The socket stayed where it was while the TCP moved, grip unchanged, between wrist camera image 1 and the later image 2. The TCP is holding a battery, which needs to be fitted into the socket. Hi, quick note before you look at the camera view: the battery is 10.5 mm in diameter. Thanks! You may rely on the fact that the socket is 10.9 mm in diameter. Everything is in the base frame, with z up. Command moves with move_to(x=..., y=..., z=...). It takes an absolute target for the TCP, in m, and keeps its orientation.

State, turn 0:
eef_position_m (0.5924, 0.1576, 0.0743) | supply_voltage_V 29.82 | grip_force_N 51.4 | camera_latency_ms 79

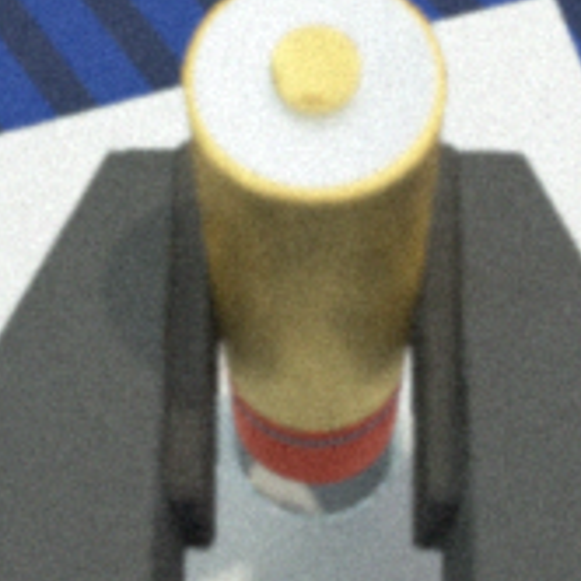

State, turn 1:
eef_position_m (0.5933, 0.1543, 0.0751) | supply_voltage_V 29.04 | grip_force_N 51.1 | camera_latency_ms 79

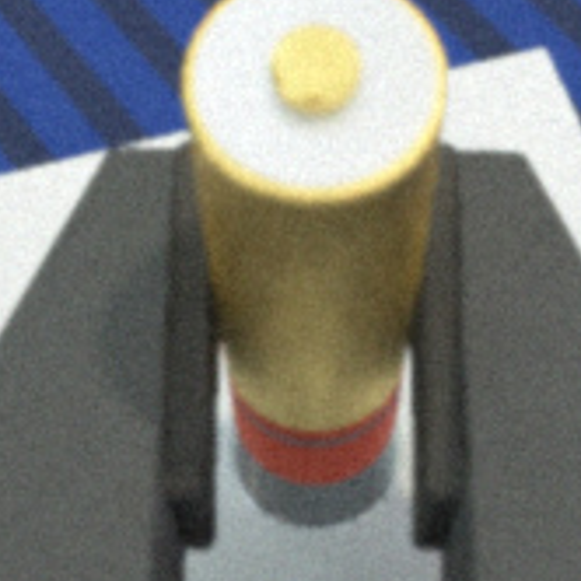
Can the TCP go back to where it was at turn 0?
move_to(x=0.5924, y=0.1576, z=0.0743)

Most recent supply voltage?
29.04 V

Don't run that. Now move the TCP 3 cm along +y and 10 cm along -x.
move_to(x=0.4933, y=0.1843, z=0.0751)
